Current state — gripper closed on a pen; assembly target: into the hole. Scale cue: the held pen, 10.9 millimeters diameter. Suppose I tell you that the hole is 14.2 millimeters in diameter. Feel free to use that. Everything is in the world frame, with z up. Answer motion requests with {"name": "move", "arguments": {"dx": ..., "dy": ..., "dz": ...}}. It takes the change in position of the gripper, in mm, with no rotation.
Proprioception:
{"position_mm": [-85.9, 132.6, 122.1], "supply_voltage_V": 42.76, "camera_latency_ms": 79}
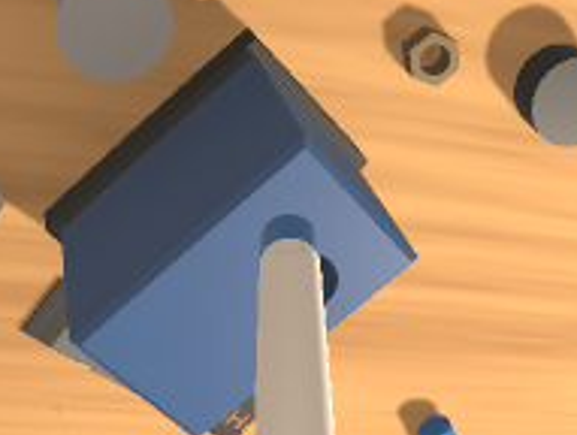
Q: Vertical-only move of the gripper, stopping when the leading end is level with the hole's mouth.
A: {"name": "move", "arguments": {"dx": 0.0, "dy": 0.0, "dz": -8.9}}

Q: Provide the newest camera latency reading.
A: 79 ms
